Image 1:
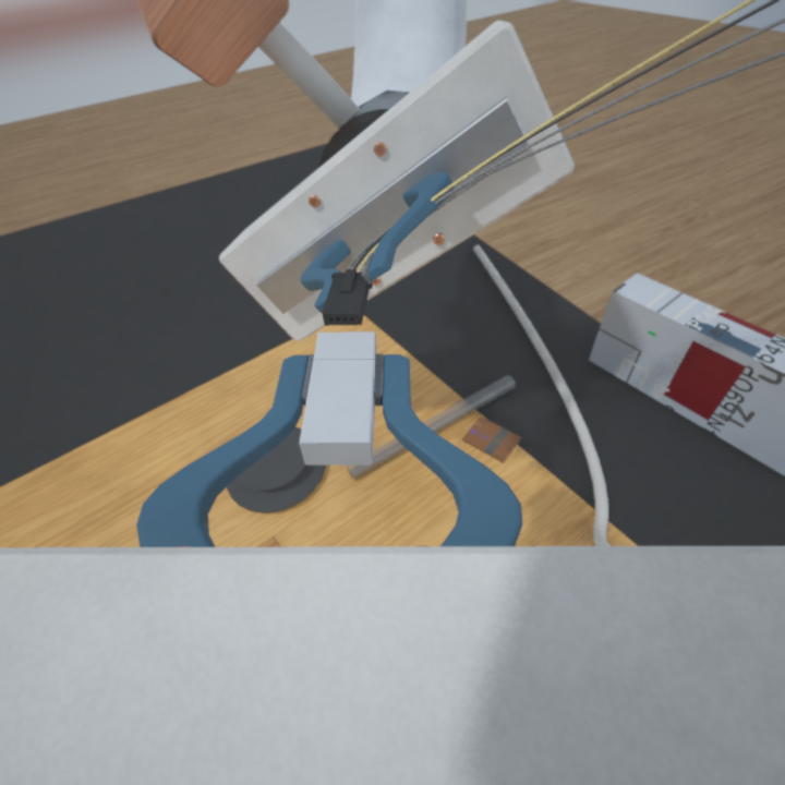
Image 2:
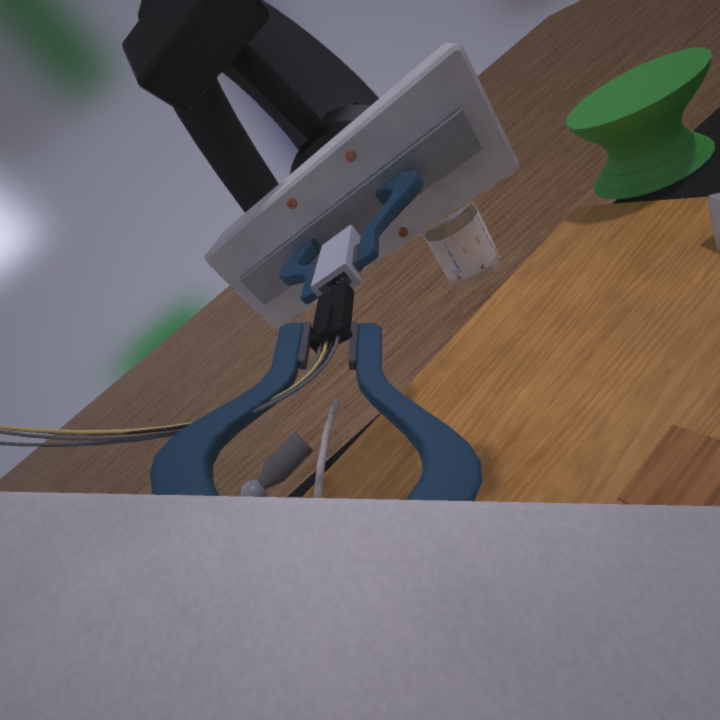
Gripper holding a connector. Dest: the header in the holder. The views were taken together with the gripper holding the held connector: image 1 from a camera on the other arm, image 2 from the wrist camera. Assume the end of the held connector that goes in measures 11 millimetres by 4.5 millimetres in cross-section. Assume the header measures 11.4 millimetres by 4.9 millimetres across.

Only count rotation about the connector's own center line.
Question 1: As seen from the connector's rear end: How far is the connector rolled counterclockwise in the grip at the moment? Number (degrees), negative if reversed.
32

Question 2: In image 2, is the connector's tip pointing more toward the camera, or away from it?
away

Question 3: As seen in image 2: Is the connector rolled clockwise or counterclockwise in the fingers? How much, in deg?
32 degrees counterclockwise
